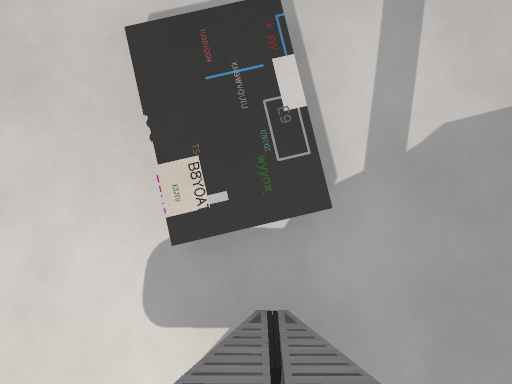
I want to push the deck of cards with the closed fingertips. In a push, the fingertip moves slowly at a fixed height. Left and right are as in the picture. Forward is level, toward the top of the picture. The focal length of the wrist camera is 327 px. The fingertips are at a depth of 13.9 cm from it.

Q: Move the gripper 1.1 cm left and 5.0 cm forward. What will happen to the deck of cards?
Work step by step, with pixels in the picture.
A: The push goes from (271, 321) to (246, 204).
In the picture, it goes mostly up.
The center of mass is at (228, 122).
The push's line passes through the center of mass.
Pushing up, through the center of mass, slides it with almost no turn.
Answer: It slides along with almost no turn.

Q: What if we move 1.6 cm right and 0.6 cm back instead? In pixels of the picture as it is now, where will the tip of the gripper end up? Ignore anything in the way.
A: (308, 335)

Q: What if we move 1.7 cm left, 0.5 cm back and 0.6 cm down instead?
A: (232, 327)

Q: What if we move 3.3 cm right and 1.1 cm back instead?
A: (348, 347)

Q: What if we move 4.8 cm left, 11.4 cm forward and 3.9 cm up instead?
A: (131, 5)
